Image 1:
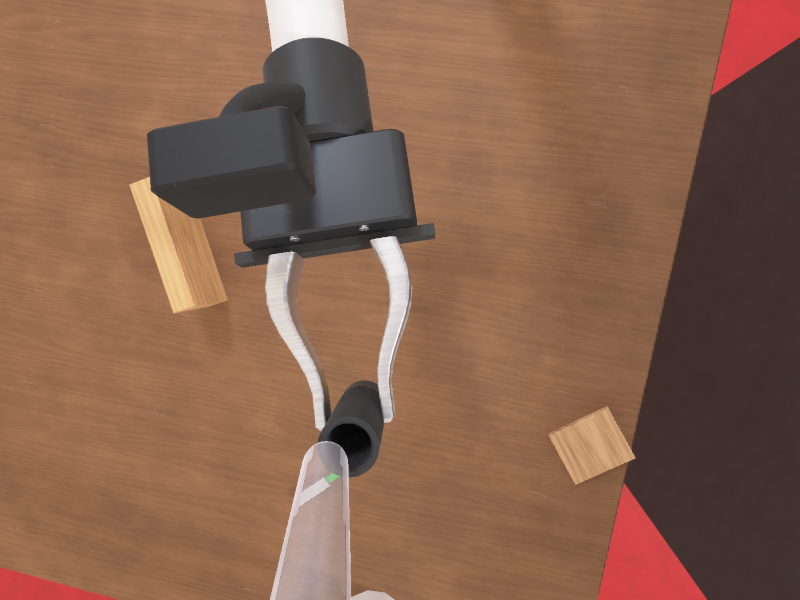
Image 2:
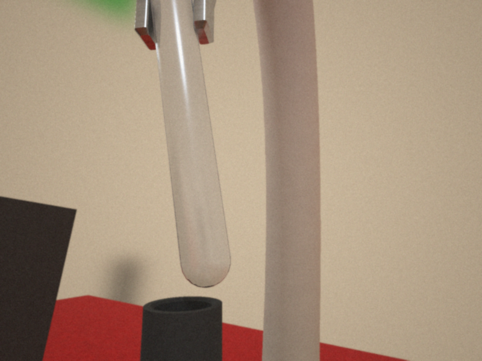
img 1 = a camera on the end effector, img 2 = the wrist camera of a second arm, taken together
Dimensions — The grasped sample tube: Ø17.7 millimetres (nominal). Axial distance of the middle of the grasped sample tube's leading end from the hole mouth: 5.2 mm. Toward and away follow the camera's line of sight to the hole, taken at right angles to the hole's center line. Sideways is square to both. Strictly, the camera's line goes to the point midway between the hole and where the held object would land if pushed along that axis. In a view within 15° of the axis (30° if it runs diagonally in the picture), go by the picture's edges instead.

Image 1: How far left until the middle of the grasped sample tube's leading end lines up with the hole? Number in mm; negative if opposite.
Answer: -6.8
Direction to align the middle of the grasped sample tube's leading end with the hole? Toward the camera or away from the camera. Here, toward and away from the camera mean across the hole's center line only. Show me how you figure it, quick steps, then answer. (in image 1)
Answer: Image 1: tip at (326, 456), hole at (348, 446)
Image 2: tip at (209, 286), hole at (183, 303)
Let g be the gap along the axis, d the offset away from image 1's camera, and s the offset to the right in image 1
s ≈ -6.8 mm
In image 1 it looks 6.5 mm out along the axis: 0.37 g + 0.93 d + 0.04 s = 6.5
In image 2 it looks 5.0 mm out along the axis: 0.98 g + 0.14 d + 0.13 s = 5.0
Solving: g = 5.3 mm, d = 5.2 mm
Answer: Toward
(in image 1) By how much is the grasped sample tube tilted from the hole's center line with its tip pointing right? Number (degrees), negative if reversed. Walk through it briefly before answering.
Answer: Tip at (326, 456)
50 mm back along its center line: (319, 516)
If it were straight, that would be at (295, 521)
The difference has a component of 20.4 px right
At about 3.32 px/mm, that's 20.4 / 3.32 = 6.1 mm
Its back end leans asin(6.1 / 50) = 7° that way, so its tip points left
Answer: -7
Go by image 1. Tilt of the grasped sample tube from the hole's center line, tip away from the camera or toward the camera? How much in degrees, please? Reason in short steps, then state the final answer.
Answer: Tip at (326, 456)
50 mm back along its center line: (319, 516)
If it were straight, that would be at (295, 521)
The difference has a component of 12.7 px toward the camera
At about 3.22 px/mm, that's 12.7 / 3.22 = 3.9 mm
Its back end leans asin(3.9 / 50) = 4° that way, so its tip points away from the camera
Answer: 4 deg away
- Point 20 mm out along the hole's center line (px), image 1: (340, 466)
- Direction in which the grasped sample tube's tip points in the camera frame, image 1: [-0.12, -0.03, 0.99]
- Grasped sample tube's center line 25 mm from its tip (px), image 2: (199, 214)
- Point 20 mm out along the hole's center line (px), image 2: (185, 242)
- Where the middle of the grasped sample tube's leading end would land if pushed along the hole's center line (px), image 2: (209, 302)
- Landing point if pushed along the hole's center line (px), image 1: (328, 451)
